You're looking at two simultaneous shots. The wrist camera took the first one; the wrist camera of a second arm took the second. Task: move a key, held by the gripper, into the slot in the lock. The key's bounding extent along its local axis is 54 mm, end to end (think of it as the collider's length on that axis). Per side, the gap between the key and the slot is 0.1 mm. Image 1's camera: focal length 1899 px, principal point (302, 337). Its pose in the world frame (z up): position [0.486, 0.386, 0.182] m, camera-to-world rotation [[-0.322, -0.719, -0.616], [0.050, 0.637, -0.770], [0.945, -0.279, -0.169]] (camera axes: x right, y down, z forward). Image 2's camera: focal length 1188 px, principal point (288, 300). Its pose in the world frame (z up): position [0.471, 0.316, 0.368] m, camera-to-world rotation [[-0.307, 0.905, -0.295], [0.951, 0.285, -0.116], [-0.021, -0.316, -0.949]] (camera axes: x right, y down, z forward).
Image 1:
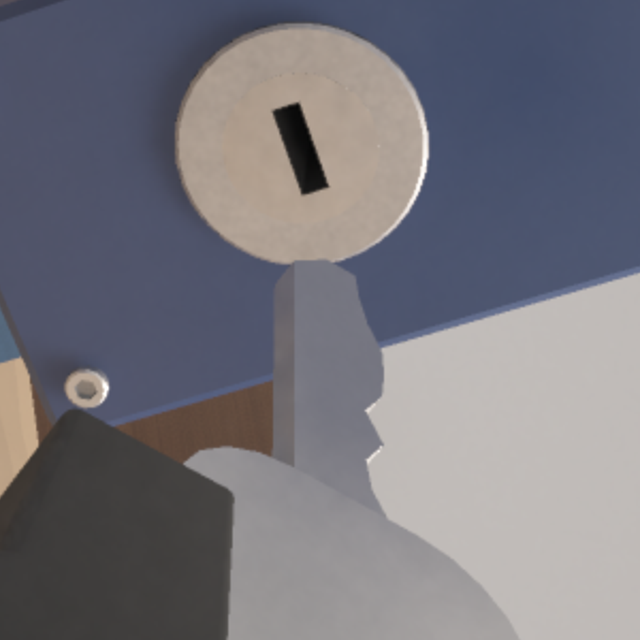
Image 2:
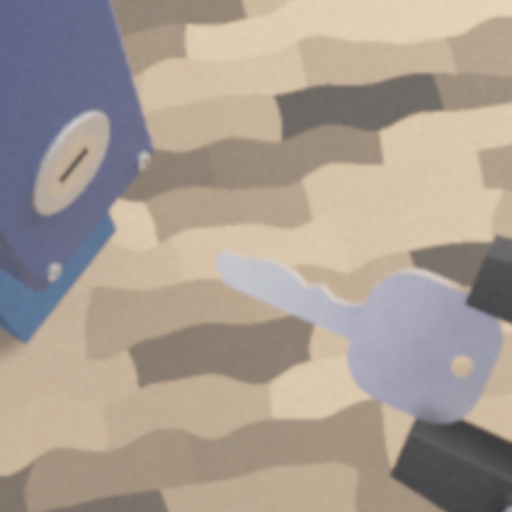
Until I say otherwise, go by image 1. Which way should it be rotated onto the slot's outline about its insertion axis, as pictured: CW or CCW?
CW

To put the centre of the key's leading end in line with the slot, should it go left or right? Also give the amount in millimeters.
left, 3.8 mm

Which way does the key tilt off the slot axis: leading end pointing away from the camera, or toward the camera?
toward

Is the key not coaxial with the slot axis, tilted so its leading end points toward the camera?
yes

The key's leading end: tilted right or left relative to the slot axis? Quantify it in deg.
left, 4°

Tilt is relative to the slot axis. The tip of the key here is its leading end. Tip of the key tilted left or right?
Left

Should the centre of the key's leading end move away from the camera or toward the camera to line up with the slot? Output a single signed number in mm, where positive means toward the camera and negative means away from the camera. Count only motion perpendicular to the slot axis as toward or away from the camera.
-2.0

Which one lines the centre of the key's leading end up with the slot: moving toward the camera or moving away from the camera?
away
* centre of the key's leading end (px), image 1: (331, 279)
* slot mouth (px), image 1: (300, 149)
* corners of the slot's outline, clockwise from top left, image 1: (271, 110), (299, 101), (329, 187), (302, 195)
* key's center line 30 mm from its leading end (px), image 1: (340, 534)
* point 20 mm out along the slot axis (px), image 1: (289, 224)
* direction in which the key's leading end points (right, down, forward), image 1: [-0.01, -0.54, 0.84]
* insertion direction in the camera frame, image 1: [0.05, -0.40, 0.92]
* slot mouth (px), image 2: (73, 165)
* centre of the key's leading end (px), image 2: (220, 256)
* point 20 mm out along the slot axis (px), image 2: (154, 219)
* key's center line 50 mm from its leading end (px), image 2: (469, 366)
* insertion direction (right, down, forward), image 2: [-0.82, -0.54, 0.20]
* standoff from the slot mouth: 36.1 mm
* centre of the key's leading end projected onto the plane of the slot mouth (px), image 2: (68, 156)
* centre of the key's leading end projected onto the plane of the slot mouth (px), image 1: (344, 133)
